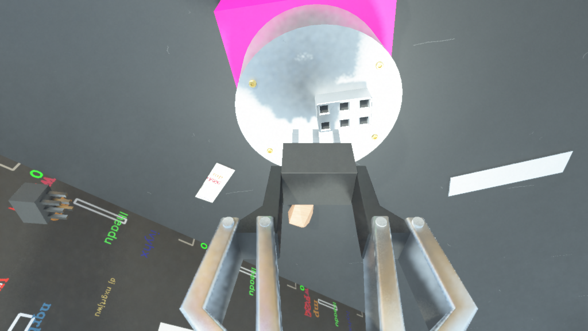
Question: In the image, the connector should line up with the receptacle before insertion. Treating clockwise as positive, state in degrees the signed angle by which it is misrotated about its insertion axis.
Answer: +7°

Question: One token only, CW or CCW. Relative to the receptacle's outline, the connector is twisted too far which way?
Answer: CW

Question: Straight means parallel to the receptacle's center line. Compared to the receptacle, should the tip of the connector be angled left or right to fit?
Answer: Left.

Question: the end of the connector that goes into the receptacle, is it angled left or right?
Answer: right

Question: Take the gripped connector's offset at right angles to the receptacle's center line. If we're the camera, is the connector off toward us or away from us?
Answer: away from us

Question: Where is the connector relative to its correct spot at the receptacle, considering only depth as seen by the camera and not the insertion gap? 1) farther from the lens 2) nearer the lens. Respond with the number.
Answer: 1

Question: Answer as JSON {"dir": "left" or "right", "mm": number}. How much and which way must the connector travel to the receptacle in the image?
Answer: {"dir": "right", "mm": 20.7}

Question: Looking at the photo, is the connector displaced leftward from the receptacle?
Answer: Yes

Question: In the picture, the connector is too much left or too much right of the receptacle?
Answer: Too much left
